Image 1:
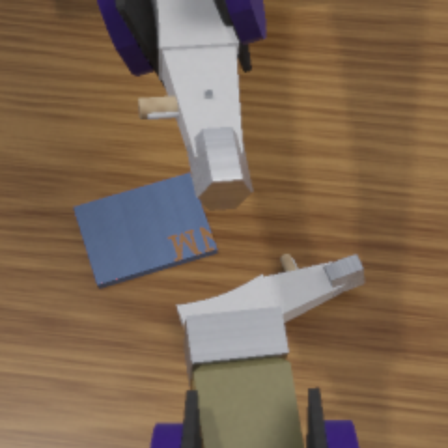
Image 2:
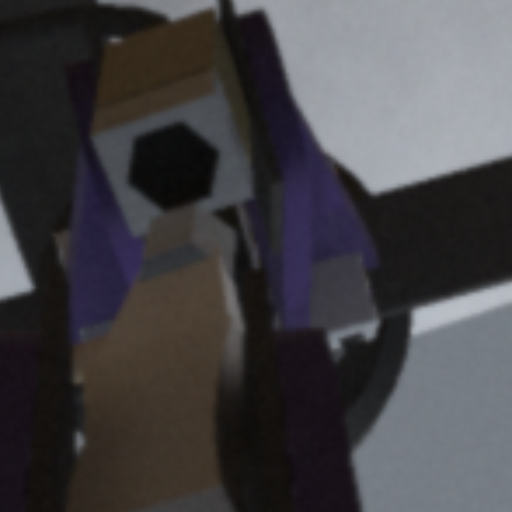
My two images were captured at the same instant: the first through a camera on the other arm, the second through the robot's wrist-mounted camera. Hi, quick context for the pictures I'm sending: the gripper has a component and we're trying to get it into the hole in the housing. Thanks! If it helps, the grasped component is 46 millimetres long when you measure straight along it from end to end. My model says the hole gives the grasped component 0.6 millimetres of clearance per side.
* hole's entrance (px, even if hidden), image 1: (230, 328)
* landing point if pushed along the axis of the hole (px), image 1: (246, 330)
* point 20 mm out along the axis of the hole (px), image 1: (210, 199)

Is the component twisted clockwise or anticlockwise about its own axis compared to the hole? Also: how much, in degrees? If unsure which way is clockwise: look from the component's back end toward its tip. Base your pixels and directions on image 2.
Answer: anticlockwise, 2 degrees
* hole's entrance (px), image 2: (173, 167)
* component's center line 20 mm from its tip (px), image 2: (175, 355)
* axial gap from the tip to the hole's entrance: 21.2 mm
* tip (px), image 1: (224, 195)

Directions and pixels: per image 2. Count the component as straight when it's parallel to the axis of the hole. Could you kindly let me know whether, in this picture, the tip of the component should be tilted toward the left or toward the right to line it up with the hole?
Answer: The tip should be tilted toward the left.
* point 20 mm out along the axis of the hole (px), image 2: (169, 259)

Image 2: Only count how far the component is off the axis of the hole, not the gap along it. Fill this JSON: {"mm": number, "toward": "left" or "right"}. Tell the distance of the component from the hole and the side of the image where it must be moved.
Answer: {"mm": 1.7, "toward": "left"}

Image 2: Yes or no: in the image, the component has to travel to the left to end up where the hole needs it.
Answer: Yes

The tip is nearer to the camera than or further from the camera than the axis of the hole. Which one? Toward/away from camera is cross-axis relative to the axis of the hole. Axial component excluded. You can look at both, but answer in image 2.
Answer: nearer

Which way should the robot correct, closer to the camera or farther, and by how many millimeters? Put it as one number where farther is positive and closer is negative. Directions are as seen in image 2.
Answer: +2.0 mm

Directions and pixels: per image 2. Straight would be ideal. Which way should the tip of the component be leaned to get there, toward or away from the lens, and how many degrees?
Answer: Toward the lens, 2°

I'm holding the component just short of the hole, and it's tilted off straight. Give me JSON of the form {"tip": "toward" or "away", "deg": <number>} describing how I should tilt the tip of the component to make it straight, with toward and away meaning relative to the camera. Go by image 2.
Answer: {"tip": "toward", "deg": 2}
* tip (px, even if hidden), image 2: (189, 246)
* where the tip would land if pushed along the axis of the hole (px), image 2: (191, 149)

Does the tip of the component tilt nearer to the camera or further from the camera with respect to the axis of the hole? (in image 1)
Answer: nearer

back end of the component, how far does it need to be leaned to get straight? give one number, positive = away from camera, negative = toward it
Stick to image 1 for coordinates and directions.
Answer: -3°
